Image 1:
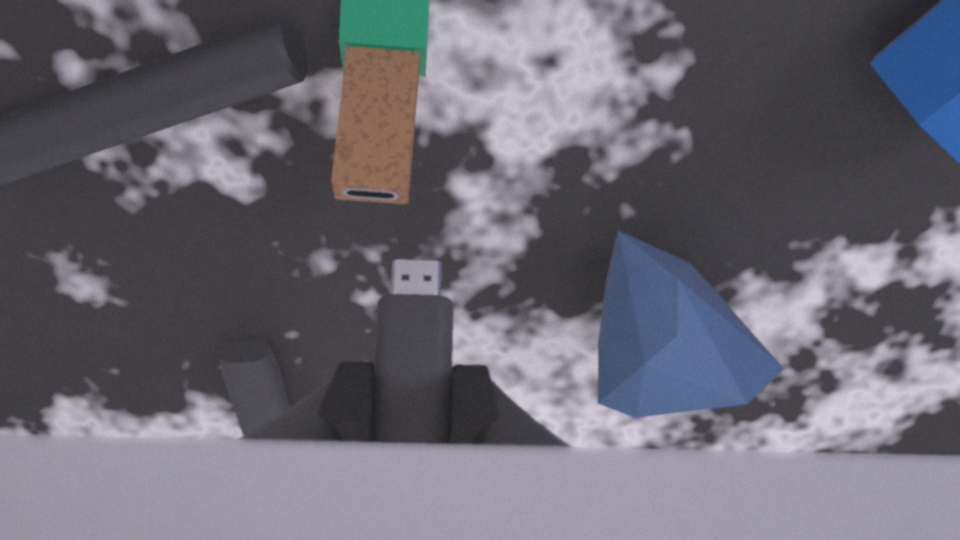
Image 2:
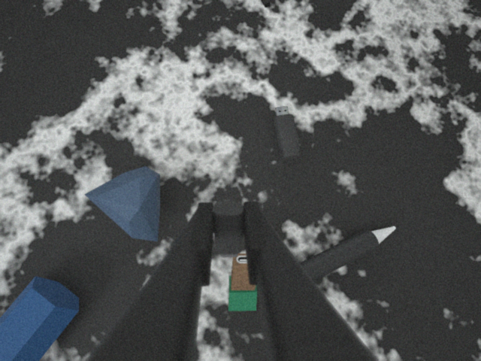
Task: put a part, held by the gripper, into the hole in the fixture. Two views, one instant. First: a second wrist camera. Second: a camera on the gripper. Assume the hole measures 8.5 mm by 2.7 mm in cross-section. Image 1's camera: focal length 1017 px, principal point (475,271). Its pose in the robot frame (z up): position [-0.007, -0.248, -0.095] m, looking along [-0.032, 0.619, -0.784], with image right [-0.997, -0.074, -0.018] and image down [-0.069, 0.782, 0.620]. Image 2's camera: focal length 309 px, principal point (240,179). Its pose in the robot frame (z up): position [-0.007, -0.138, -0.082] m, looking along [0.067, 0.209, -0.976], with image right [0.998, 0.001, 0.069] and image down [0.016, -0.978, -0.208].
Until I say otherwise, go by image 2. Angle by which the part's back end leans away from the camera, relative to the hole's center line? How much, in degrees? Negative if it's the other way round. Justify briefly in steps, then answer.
If it were straight, the part would be seen about 31° from end-on
It's seen about 31° from end-on
Its back end leans 31 - 31 = 0°
Answer: 0

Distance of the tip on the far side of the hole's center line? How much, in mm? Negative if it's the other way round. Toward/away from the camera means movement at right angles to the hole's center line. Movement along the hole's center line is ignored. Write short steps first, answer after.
Image 2: tip at (229,255), hole at (246,259)
Image 1: tip at (417,261), hole at (370,194)
Let g be the gap along the axis, d the offset away from image 2's camera, and s the offset to the right in image 2
s ≈ -8.6 mm
In image 2 it looks 0.7 mm out along the axis: 0.5 g + 0.86 d + 0.04 s = 0.7
In image 1 it looks 10.5 mm out along the axis: 0.92 g + 0.4 d - 0.02 s = 10.5
Solving: g = 14.3 mm, d = -7.1 mm
Answer: -7.1

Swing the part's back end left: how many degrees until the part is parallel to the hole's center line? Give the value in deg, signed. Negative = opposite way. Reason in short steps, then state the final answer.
Tip at (229,255)
30 mm back along its center line: (228,215)
If it were straight, that would be at (231,215)
The difference has a component of 3.2 px left
At about 2.52 px/mm, that's 3.2 / 2.52 = 1.3 mm
Its back end leans asin(1.3 / 30) = 2° that way, so its tip points right
Answer: -2
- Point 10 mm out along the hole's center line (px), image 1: (365,246)
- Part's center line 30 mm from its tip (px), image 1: (410,439)
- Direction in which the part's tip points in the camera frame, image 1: [0.01, -0.95, 0.32]
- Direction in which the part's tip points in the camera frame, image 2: [-0.02, 0.70, 0.71]
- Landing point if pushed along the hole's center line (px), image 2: (228,270)
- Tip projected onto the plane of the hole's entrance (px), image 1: (423,184)
